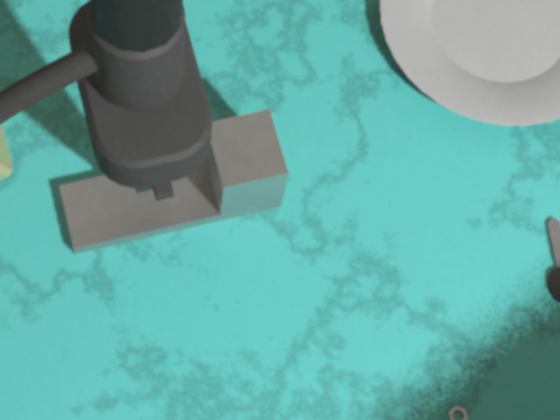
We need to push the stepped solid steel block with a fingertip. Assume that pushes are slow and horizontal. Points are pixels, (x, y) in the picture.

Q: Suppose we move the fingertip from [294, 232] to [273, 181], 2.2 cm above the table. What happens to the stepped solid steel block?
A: It slides, and turns counterclockwise by about 15° (seen from above).
